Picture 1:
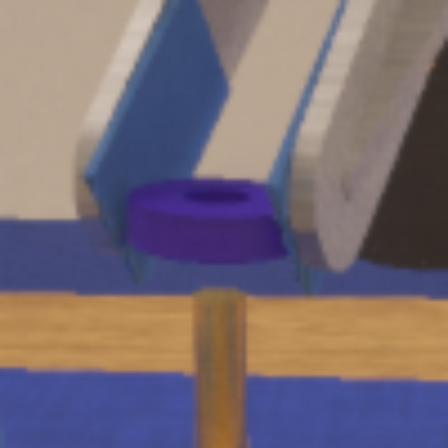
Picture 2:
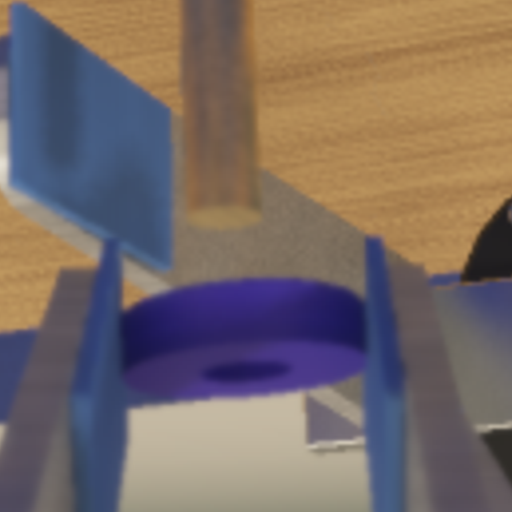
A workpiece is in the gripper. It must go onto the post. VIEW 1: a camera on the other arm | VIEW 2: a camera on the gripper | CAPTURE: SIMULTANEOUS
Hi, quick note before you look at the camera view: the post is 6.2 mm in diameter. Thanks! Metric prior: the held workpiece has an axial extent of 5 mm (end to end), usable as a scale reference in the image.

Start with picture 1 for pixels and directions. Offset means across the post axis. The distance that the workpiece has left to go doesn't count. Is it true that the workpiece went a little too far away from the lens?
No
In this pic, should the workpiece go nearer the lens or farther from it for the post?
Farther
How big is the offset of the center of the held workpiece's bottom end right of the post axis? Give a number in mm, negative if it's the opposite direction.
-0.2
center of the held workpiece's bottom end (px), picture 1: [216, 241]
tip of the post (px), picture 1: [219, 295]
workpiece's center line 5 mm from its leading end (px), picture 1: [217, 197]
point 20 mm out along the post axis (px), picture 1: [216, 119]
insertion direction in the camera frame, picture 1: [0.00, 0.94, 0.35]
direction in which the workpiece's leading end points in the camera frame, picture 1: [-0.04, 0.93, 0.36]
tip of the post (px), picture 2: [224, 218]
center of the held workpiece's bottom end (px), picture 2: [241, 310]
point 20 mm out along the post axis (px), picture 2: [233, 465]
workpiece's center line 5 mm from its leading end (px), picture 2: [246, 371]
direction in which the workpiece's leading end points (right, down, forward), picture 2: [-0.08, -0.96, 0.26]
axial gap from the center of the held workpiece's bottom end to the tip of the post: 7.0 mm
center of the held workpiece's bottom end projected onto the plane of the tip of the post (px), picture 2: [238, 227]
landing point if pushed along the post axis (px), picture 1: [217, 302]
